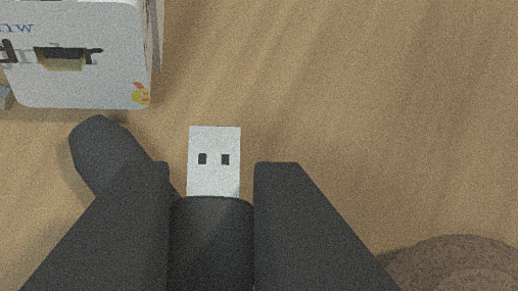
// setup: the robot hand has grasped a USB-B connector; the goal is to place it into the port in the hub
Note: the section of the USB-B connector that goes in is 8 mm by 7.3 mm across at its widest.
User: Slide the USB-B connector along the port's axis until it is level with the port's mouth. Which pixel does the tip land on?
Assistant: [216, 45]

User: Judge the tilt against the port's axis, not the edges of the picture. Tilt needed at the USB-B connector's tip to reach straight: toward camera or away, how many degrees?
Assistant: Away, 6°

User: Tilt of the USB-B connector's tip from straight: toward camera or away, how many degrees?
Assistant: Toward, 6°

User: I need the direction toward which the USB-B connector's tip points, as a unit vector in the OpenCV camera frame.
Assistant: [0.04, -0.94, 0.34]

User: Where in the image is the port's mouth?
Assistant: [61, 59]

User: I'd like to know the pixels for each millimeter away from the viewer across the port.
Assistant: 3.0

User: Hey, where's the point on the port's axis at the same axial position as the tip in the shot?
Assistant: [51, 144]

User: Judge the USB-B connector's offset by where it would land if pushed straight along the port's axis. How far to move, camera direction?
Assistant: 8.3 mm away from the camera.

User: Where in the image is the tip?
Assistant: [214, 133]
